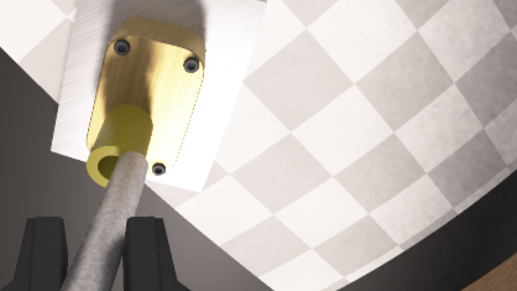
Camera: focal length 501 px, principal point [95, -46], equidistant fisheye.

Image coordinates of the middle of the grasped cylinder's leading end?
[132, 165]

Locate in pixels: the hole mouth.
[113, 168]

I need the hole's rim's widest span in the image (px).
33

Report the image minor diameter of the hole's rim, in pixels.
25

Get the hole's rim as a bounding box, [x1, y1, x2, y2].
[97, 155, 130, 181]

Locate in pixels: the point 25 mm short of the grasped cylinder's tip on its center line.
[117, 207]

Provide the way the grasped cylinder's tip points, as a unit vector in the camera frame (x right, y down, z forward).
[0.23, -0.08, 0.97]

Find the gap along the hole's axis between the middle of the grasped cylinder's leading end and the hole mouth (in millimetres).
0.9

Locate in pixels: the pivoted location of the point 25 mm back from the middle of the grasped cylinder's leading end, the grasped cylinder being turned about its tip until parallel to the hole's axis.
[116, 218]

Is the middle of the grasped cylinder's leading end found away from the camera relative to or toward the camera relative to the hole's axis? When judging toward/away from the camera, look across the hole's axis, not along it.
Toward

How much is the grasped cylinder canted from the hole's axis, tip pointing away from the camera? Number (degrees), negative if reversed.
9
